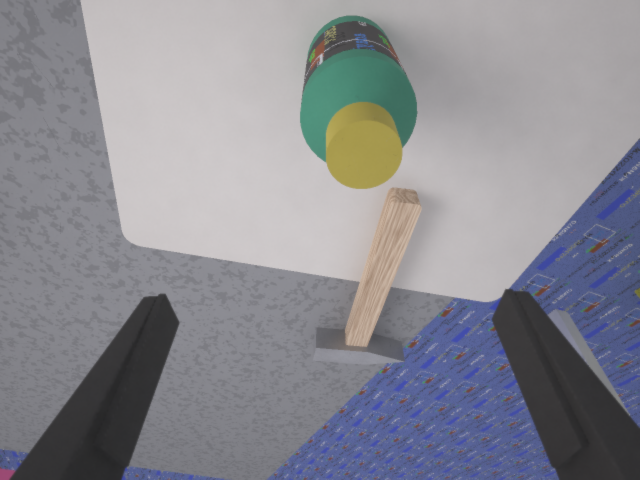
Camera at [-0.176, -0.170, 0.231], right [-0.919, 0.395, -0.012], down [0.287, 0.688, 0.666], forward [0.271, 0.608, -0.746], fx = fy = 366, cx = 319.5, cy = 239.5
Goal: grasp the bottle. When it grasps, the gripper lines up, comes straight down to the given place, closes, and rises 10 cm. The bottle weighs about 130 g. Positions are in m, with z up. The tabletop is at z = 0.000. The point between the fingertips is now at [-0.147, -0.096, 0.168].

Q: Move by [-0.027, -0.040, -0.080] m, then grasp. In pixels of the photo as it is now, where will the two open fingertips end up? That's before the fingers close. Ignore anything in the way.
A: [232, 41] and [485, 31]

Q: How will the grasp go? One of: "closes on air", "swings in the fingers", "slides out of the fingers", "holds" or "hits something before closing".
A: closes on air

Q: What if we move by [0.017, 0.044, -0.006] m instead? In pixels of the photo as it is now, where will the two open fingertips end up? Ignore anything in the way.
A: [217, 372] and [455, 370]

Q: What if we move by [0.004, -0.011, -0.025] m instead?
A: [164, 226] and [450, 220]

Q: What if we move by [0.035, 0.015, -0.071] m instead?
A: [181, 221] and [368, 218]

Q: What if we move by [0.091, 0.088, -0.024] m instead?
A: [154, 406] and [318, 405]

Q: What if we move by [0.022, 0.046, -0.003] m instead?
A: [207, 384] and [444, 383]

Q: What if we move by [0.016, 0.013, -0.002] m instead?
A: [162, 339] and [446, 336]
